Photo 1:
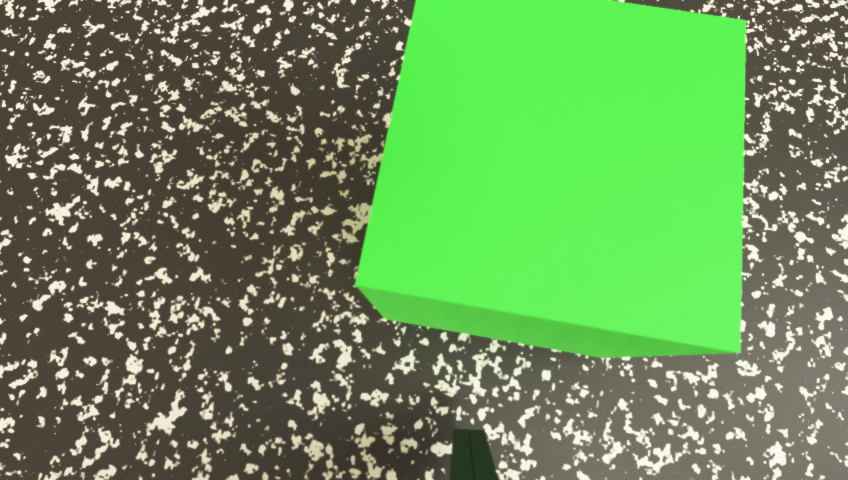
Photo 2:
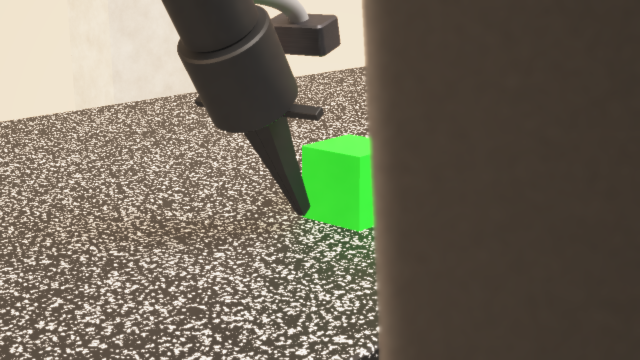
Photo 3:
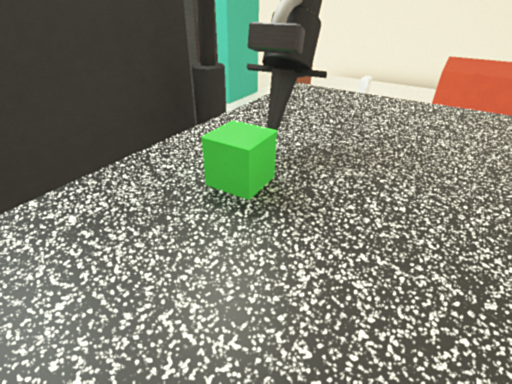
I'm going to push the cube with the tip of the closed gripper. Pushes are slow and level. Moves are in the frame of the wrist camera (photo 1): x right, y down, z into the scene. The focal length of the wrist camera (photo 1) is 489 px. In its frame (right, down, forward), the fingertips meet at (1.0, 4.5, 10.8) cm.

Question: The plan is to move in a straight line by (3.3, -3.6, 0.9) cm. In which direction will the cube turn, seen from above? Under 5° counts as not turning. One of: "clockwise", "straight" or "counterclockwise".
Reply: counterclockwise
